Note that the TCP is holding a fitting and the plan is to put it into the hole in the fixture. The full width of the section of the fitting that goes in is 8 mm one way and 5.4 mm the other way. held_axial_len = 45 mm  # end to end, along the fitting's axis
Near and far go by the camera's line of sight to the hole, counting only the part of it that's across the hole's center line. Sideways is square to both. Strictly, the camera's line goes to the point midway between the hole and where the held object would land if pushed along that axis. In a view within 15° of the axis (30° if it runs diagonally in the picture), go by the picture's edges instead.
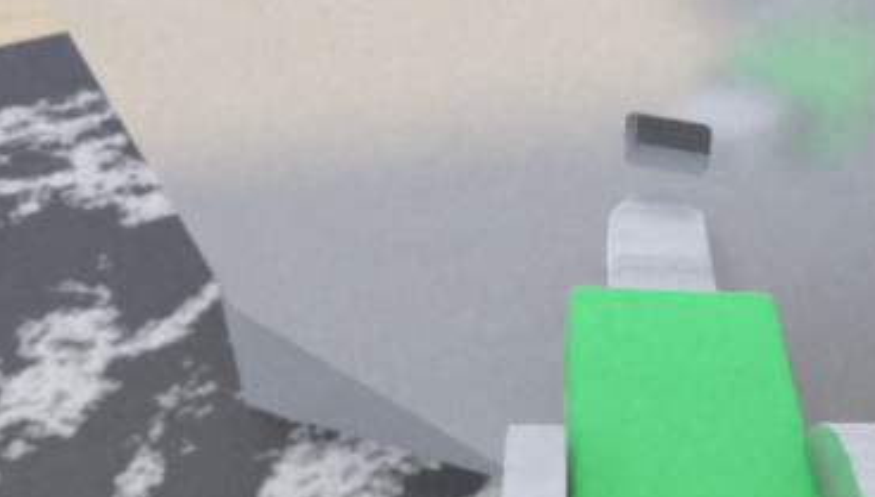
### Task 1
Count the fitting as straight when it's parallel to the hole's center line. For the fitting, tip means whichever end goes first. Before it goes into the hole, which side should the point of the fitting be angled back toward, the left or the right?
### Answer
It should be angled back toward the right.
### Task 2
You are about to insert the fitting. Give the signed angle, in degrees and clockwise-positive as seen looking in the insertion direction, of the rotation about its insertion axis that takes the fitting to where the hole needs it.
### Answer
-4°
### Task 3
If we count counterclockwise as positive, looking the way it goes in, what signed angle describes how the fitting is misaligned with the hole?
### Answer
-4°
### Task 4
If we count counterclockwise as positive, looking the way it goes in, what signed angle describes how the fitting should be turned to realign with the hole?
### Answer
4°
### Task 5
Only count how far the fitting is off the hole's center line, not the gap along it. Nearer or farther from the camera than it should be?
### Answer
farther
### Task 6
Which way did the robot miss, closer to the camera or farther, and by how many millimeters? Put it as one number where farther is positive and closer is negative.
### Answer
+3 mm
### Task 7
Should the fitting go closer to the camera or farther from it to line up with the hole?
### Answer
Closer
